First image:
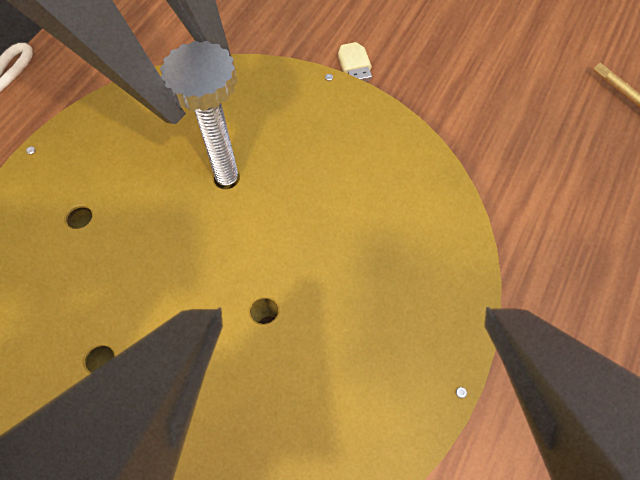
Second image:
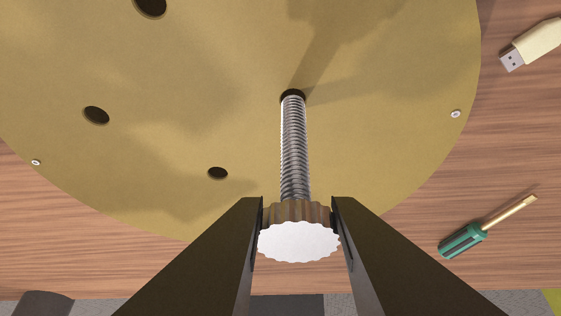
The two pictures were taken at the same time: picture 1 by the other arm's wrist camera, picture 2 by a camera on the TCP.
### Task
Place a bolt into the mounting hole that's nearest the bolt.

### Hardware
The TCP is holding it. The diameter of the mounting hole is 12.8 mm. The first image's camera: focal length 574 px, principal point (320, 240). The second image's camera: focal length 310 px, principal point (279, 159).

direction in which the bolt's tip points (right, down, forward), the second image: [0.01, -0.73, 0.68]
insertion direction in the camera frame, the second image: [0.01, -0.73, 0.68]
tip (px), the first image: (226, 176)
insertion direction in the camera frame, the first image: [0.00, 0.45, 0.89]
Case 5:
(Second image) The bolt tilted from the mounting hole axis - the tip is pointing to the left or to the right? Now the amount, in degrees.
0°
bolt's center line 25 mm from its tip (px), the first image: (218, 146)
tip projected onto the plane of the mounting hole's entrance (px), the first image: (227, 178)
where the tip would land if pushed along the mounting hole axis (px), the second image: (293, 101)
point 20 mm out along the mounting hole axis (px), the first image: (219, 154)
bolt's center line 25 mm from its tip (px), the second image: (294, 137)
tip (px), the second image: (293, 103)
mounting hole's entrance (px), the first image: (226, 177)
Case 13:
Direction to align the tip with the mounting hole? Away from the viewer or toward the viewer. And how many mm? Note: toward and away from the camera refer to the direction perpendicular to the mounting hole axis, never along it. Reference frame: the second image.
0.7 mm toward
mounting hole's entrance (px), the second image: (293, 100)
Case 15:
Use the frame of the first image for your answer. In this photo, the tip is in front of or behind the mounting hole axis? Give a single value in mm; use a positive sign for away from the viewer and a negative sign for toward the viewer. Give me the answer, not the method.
-0.6
